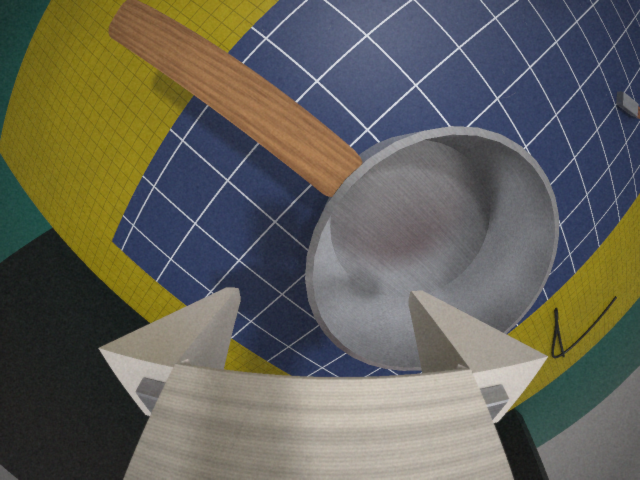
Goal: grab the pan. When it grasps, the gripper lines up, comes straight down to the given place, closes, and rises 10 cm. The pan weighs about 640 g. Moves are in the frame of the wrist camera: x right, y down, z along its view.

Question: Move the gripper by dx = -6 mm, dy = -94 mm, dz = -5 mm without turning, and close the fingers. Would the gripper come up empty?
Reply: Yes.
